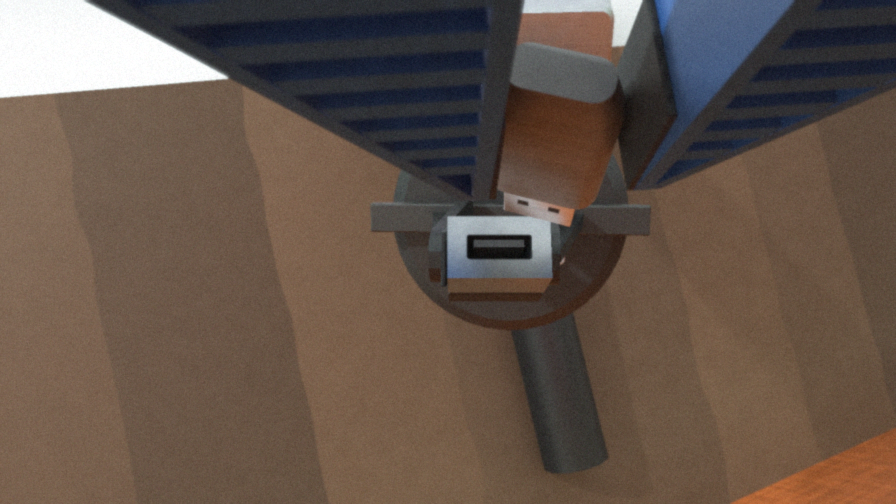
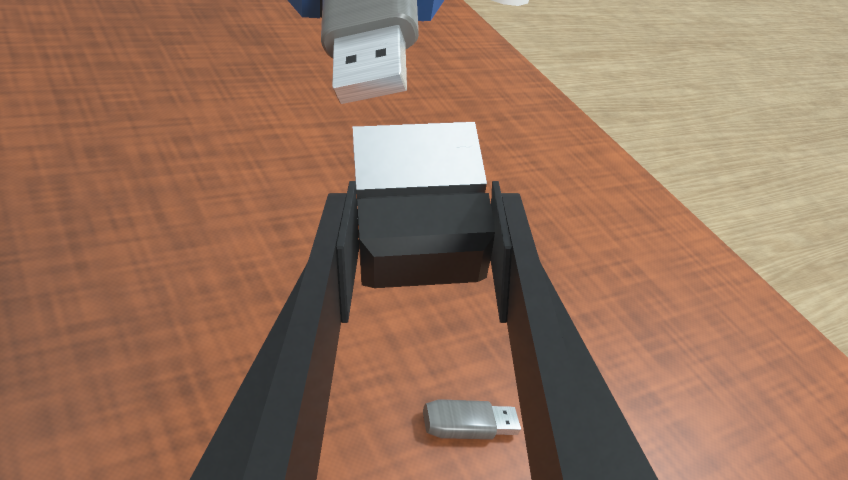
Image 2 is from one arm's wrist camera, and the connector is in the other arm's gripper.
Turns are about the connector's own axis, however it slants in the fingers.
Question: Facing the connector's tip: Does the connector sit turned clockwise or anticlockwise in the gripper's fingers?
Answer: anticlockwise

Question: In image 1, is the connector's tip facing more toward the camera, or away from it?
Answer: away
